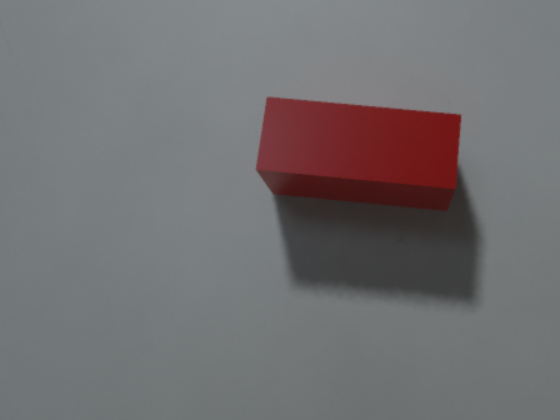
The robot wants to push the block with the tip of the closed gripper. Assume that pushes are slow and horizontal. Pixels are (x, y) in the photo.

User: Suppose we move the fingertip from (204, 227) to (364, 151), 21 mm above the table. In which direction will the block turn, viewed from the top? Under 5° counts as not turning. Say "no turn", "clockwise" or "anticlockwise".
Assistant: clockwise
